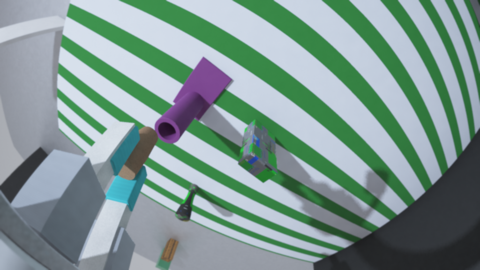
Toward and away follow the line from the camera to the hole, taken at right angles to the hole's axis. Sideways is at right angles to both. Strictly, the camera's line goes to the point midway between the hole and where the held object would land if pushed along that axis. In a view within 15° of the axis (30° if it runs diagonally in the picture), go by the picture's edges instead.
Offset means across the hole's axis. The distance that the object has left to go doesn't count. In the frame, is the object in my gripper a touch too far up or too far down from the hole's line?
up

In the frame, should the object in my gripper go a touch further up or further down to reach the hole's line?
down

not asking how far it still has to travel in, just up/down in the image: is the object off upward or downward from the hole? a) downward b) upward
b

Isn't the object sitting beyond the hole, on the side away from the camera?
No

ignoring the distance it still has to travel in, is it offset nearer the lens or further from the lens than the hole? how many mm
nearer the lens, 20.9 mm

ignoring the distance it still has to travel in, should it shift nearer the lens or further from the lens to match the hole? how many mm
further from the lens, 20.9 mm
